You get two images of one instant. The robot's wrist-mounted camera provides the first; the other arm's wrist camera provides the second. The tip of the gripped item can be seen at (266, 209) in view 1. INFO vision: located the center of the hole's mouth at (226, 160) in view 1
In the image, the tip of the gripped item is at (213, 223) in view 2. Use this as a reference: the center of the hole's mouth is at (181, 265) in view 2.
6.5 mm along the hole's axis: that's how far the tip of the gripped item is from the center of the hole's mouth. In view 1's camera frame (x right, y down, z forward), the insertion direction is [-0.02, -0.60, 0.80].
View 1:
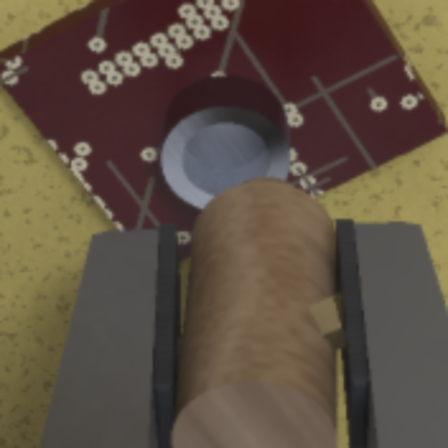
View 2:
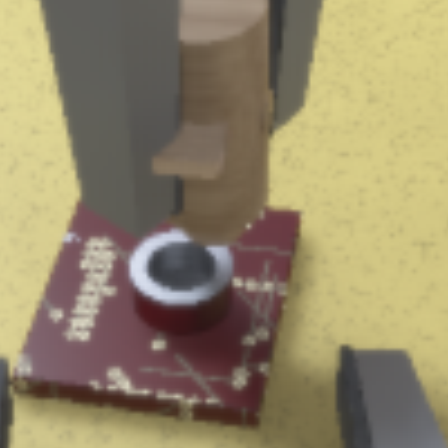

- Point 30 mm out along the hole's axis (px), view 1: (227, 327)
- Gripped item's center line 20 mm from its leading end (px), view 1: (260, 322)
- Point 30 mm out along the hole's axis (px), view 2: (175, 99)
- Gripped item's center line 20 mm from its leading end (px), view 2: (207, 115)
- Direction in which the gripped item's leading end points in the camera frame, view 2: [0.06, 0.63, 0.77]
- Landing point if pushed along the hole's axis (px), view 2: (214, 256)
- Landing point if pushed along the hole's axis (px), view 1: (264, 176)
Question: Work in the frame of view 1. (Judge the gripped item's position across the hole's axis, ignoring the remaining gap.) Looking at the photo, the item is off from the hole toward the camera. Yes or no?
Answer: No
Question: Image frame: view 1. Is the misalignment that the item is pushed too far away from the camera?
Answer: Yes
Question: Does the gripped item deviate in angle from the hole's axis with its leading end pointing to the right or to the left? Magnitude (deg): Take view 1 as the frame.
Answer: Right, 3°
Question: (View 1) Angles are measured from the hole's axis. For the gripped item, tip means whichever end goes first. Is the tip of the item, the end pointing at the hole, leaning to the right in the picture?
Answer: Yes
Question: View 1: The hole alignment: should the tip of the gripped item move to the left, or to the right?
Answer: Left
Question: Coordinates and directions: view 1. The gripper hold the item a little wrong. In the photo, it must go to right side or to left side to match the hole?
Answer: Left side
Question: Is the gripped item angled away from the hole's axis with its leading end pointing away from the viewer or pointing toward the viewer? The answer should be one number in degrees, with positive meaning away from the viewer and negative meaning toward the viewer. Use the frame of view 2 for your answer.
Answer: 2
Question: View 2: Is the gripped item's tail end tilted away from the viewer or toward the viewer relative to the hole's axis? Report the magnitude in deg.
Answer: Toward, 2°
